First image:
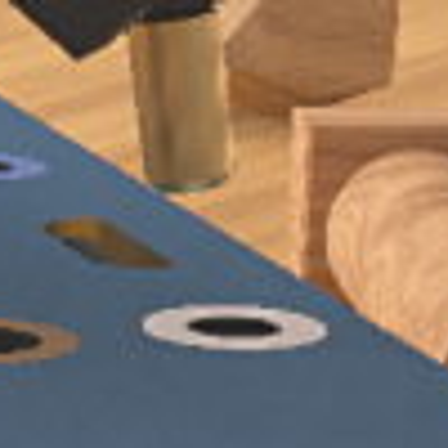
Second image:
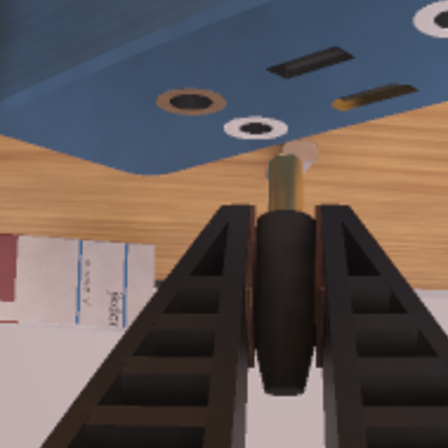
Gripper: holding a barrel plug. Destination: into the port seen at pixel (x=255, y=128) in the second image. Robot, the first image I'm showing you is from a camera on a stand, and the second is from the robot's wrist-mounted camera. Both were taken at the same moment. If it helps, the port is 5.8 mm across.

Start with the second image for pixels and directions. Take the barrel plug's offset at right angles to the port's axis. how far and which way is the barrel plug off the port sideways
5.0 mm right
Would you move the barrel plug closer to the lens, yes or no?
No
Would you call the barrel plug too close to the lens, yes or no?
Yes
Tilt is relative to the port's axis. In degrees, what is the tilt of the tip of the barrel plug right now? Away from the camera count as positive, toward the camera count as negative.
+10°
